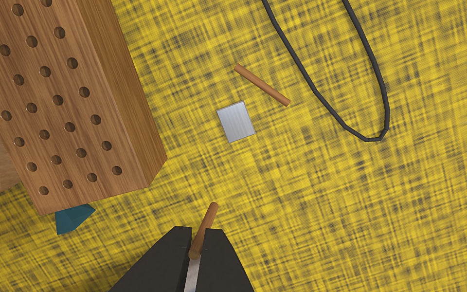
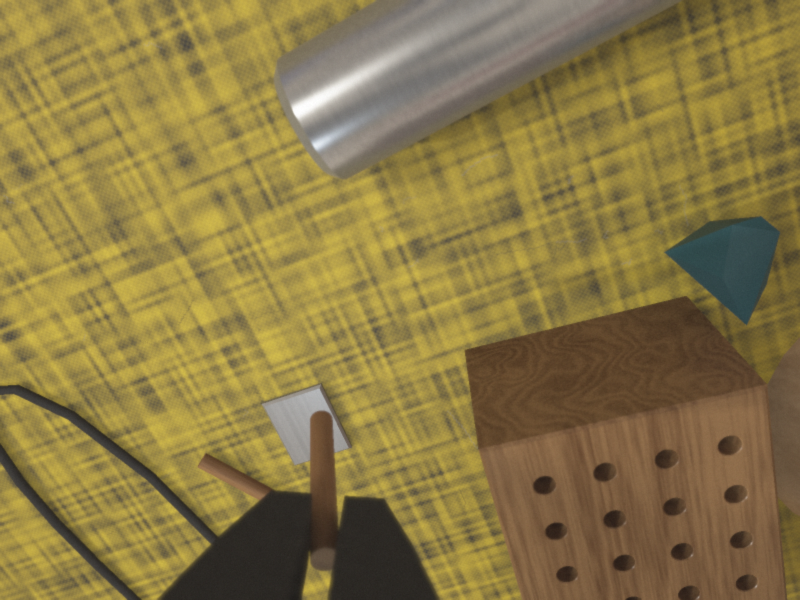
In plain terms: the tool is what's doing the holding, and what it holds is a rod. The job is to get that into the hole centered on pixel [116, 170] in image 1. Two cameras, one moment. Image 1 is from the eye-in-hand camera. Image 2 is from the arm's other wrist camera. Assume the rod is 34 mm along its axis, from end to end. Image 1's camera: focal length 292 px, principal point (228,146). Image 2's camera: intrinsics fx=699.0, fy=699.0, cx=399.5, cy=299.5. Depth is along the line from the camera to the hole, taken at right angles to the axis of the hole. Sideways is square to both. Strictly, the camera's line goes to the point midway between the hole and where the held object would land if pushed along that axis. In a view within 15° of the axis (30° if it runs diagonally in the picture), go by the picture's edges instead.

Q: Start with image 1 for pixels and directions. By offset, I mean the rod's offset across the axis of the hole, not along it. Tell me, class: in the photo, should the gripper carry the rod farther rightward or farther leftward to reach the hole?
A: It should carry it farther leftward.
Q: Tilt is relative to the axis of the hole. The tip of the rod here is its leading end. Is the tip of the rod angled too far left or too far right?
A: Too far right
